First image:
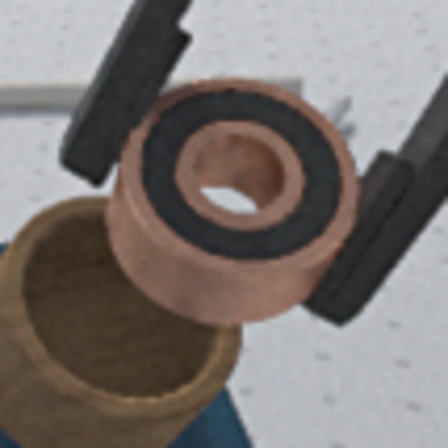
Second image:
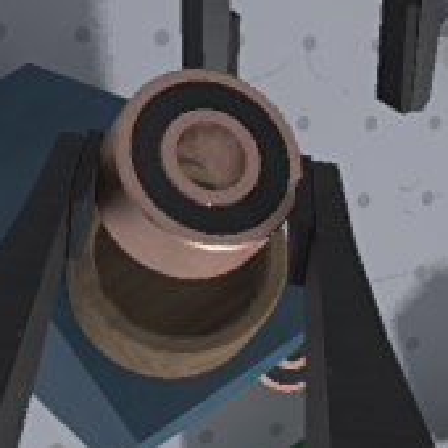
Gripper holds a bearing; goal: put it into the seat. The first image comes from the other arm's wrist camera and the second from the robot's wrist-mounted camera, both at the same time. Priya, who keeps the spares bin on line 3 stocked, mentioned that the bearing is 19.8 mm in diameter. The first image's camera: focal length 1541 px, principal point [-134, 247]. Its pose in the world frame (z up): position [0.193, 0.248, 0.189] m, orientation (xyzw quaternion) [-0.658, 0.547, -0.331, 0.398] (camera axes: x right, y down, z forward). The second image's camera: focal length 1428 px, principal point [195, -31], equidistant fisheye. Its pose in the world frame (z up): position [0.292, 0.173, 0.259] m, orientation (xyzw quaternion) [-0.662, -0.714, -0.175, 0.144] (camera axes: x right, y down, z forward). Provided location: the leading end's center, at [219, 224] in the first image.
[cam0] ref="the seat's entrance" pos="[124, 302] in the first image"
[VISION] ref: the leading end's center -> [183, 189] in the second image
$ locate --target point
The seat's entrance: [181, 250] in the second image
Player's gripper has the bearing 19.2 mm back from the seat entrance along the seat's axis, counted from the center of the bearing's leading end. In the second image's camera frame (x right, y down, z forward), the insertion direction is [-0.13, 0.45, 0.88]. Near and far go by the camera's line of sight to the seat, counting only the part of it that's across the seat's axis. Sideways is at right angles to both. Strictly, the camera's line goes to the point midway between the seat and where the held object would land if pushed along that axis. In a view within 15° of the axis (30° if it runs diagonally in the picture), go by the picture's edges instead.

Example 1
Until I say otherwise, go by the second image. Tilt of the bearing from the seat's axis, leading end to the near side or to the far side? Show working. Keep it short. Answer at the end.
Leading end at [183, 189]
10 mm back along its center line: [215, 151]
If it were straight, that would be at [196, 157]
The difference has a component of 14.4 px to the far side
At about 9.47 px/mm, that's 14.4 / 9.47 = 1.5 mm
Its tail end leans asin(1.5 / 10) = 9° that way, so its leading end points to the near side
So: Near side

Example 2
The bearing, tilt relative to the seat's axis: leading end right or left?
Left

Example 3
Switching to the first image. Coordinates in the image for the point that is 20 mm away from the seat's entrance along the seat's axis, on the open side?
[203, 199]

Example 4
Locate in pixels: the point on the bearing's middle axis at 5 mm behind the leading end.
[231, 195]

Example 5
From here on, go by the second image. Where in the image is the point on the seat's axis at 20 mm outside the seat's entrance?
[205, 199]

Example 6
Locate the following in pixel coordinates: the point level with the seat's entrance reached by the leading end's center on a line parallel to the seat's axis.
[163, 239]

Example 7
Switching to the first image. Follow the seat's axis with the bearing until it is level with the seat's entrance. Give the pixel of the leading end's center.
[141, 320]

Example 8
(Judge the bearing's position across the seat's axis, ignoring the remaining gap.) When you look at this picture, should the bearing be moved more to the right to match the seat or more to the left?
left

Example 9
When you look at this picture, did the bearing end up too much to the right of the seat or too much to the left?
right
